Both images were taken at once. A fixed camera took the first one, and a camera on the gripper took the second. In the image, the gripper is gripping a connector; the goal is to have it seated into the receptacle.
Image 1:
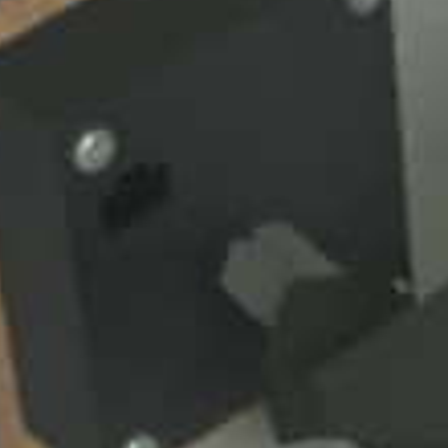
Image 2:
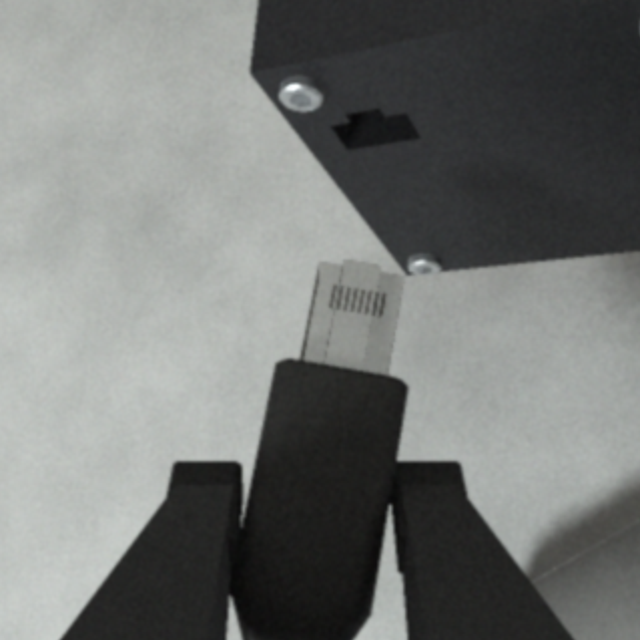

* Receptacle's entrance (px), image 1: [135, 199]
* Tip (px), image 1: [259, 258]
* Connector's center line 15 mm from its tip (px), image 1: [323, 316]
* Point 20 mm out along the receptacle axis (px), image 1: [228, 267]
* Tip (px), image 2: [361, 276]
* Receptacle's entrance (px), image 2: [375, 132]
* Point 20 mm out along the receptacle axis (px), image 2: [367, 253]
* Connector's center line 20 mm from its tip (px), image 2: [335, 417]
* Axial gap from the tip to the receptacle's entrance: 25.7 mm
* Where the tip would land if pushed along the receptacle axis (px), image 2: [372, 114]
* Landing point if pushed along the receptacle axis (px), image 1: [138, 171]
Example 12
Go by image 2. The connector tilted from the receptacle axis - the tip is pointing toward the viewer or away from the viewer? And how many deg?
2.3° toward
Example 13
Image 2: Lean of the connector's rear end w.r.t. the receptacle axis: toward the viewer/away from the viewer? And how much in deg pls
2.3° away
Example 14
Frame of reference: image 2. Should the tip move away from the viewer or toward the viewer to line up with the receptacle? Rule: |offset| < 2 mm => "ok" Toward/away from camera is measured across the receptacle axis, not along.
Away
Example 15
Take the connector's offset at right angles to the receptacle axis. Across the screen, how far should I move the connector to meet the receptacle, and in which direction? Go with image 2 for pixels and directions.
0.6 mm to the right
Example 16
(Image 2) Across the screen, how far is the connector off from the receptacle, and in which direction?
0.6 mm to the left
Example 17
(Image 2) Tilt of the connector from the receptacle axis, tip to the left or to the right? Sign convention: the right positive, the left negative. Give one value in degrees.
6.1
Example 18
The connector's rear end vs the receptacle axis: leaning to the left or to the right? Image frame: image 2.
Left
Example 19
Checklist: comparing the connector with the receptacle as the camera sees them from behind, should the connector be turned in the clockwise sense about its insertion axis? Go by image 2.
No
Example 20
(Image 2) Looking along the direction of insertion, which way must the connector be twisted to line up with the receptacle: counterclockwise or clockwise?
counterclockwise
